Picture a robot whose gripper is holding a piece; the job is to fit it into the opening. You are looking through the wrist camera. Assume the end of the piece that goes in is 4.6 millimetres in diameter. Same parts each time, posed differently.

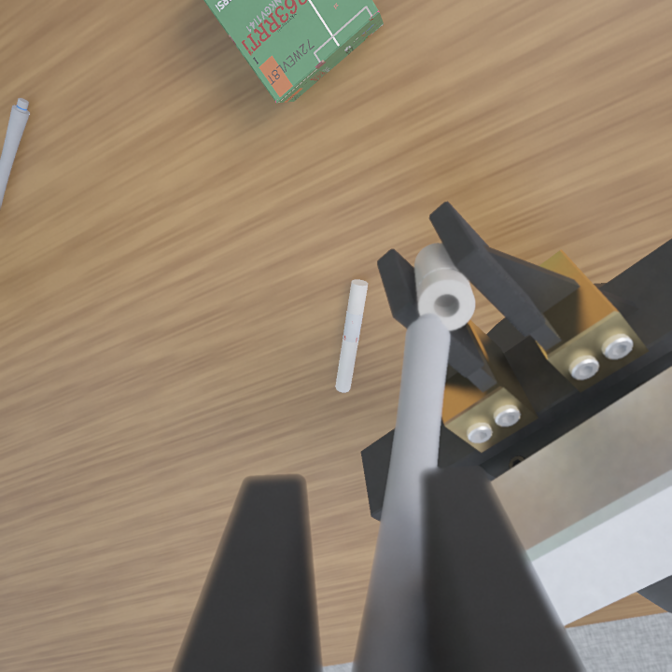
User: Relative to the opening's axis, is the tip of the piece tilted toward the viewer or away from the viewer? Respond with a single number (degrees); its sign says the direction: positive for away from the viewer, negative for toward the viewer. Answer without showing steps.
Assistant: -2

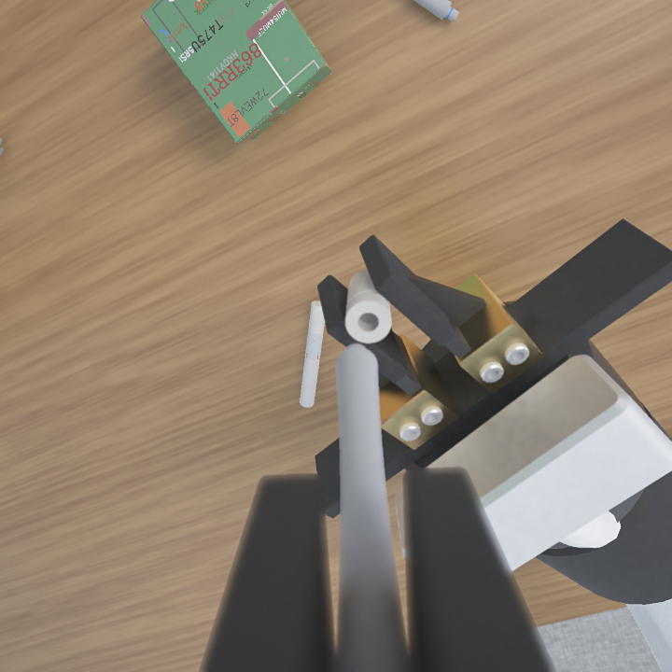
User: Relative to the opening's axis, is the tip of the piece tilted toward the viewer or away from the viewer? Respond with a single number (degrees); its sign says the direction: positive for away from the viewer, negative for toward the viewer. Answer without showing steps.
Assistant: 1

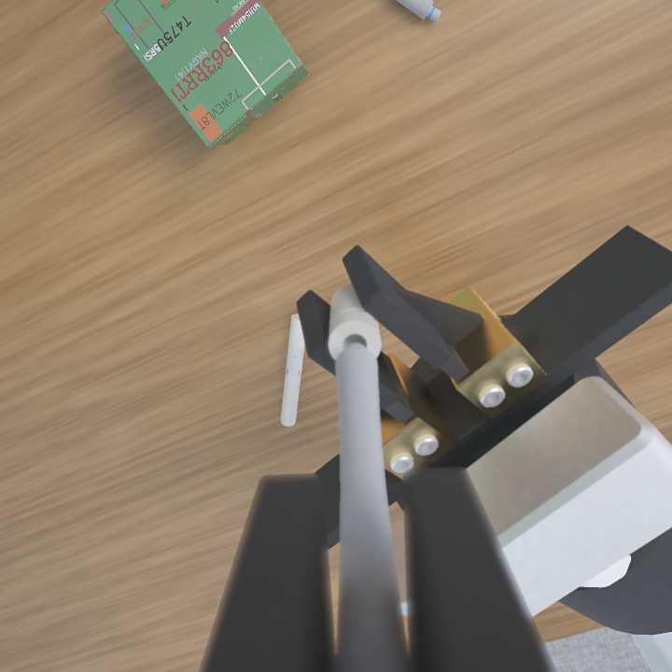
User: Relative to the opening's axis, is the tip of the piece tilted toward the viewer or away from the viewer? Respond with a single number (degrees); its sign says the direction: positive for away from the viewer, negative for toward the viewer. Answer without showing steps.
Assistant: 0

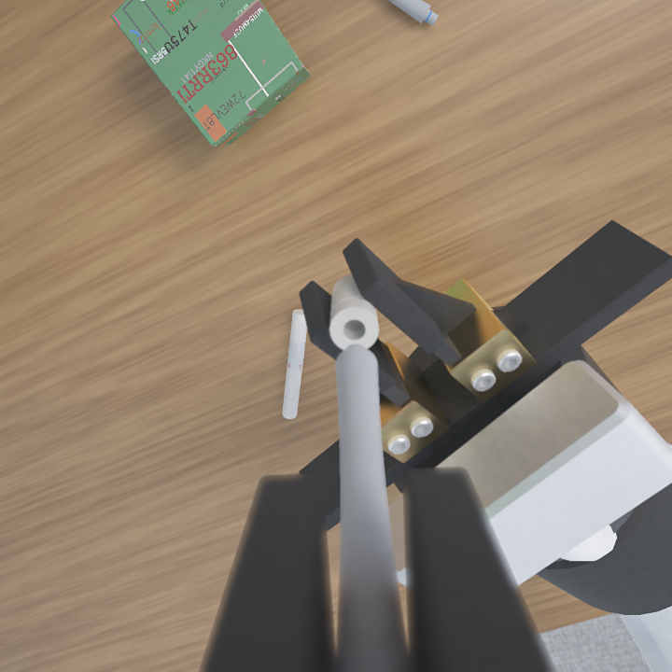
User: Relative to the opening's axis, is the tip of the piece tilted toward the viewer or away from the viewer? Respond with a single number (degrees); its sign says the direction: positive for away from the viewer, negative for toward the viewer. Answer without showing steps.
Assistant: 0

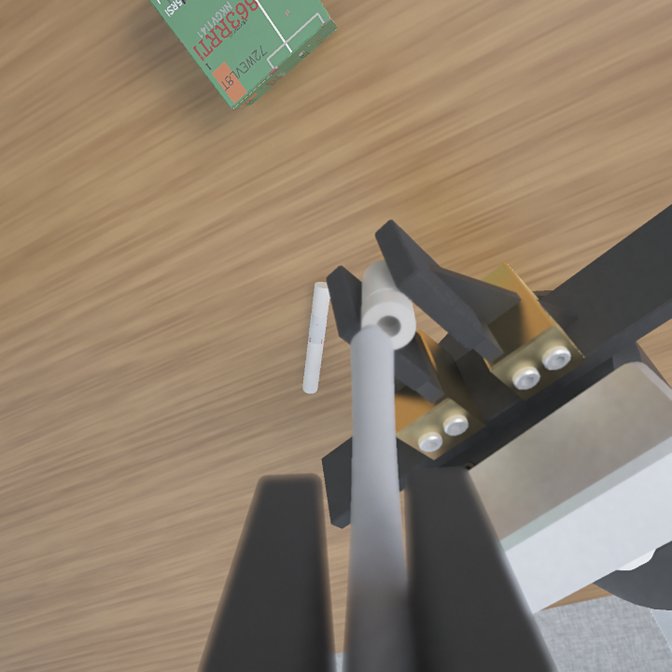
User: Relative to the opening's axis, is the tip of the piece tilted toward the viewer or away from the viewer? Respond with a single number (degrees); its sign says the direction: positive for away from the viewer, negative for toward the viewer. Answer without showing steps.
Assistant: 0

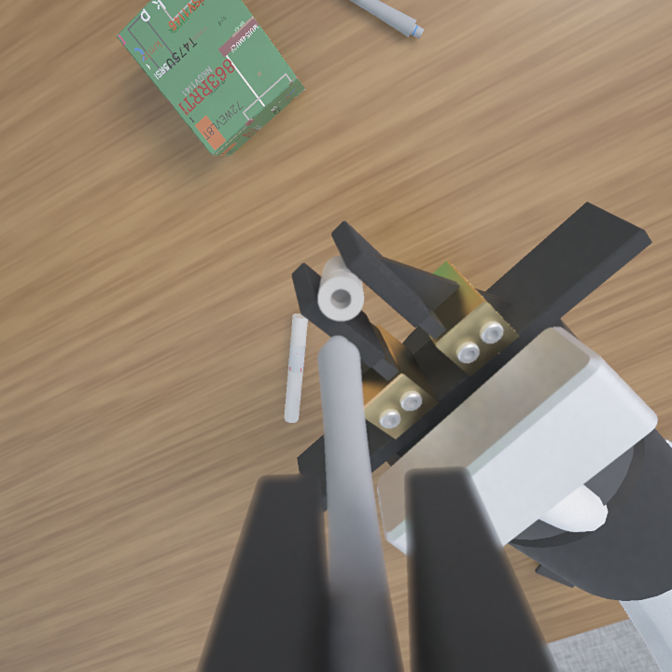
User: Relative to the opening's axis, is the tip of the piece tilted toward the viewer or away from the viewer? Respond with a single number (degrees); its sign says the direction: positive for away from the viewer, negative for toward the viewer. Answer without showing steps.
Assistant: -5

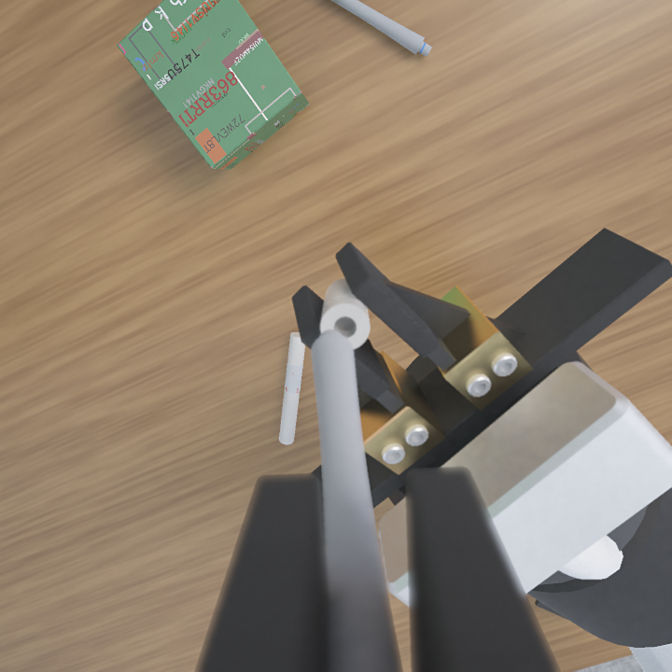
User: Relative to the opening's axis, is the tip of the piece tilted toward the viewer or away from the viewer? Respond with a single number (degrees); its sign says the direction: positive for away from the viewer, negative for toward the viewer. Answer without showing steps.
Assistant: -8

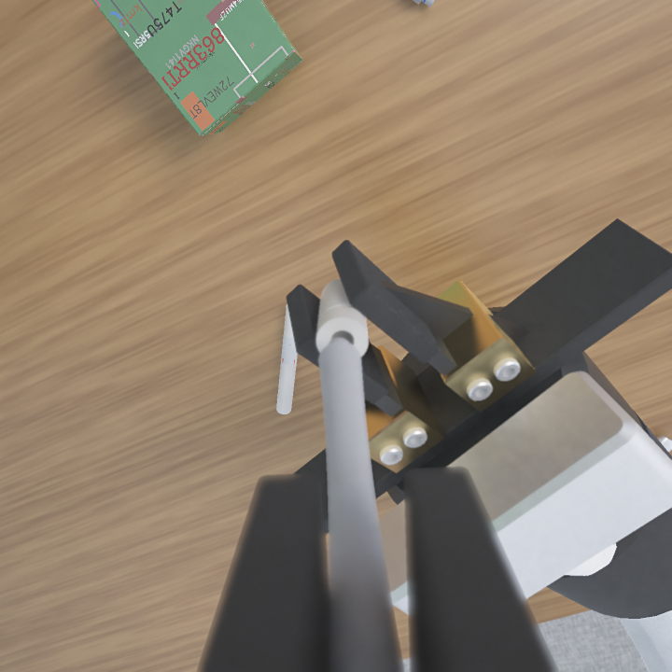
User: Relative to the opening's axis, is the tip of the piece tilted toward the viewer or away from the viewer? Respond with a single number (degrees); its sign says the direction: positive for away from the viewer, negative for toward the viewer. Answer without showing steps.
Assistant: 0
